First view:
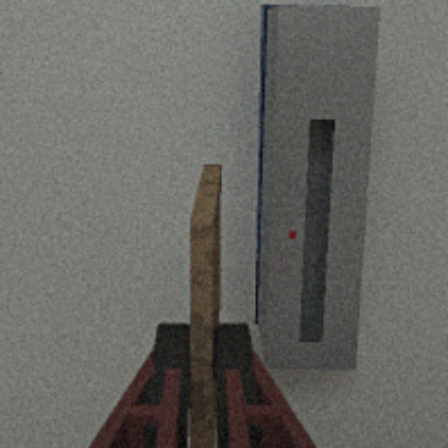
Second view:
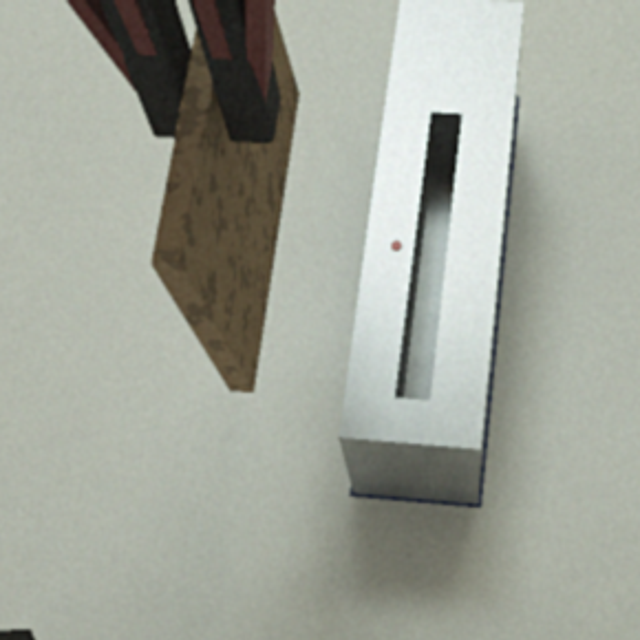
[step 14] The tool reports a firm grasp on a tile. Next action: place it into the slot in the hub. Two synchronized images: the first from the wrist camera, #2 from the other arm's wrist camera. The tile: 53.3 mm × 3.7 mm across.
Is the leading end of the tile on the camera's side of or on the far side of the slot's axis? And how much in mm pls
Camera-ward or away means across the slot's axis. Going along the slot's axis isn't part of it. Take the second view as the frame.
0.4 mm to the camera's side

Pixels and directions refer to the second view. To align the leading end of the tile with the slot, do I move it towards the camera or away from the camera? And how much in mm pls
0.4 mm away

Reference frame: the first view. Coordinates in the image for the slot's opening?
(316, 234)

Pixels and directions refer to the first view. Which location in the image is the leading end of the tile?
(212, 280)

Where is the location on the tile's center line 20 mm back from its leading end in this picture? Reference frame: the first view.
(206, 325)

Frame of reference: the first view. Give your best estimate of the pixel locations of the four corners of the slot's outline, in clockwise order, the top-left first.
(309, 119), (334, 119), (322, 342), (299, 341)

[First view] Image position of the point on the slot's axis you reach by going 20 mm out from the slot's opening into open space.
(333, 266)

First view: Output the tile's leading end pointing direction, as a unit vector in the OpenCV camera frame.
[0.06, -0.23, 0.97]

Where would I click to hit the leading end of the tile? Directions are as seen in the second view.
(266, 236)

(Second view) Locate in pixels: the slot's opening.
(430, 248)

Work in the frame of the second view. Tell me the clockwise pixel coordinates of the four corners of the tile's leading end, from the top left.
(278, 94), (300, 94), (254, 393), (230, 392)

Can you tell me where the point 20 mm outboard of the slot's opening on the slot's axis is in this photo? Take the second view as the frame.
(427, 172)

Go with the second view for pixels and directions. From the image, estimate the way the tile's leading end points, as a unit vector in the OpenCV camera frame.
[0.10, 0.30, 0.95]

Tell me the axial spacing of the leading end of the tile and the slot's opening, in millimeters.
11.0

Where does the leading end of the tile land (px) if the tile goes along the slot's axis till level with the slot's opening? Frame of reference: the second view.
(278, 275)

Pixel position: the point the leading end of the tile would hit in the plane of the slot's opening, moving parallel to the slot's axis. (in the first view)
(211, 261)
